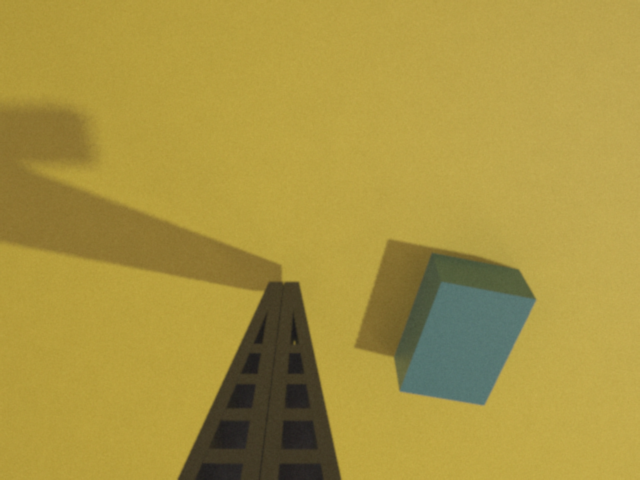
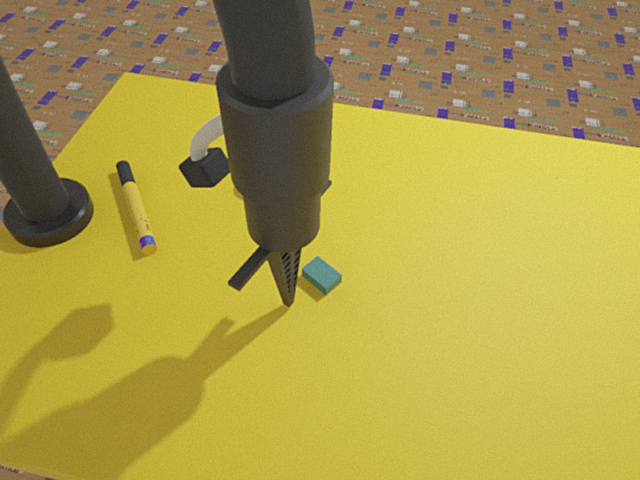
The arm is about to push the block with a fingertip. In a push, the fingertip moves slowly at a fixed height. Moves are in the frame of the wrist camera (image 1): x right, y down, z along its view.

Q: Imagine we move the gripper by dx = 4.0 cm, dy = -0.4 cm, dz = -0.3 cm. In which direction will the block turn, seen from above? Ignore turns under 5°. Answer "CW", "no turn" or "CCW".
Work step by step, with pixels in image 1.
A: The push goes from (284, 294) to (447, 278).
In image 1, it goes mostly right.
The center of mass is at (458, 331).
The push's line passes above the center of mass.
Pushing right, above the center of mass, turns it clockwise.
Answer: CW

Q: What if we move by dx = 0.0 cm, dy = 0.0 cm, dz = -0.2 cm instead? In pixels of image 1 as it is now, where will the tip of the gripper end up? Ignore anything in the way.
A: (284, 295)

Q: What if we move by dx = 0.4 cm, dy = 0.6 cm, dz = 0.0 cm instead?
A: (298, 319)
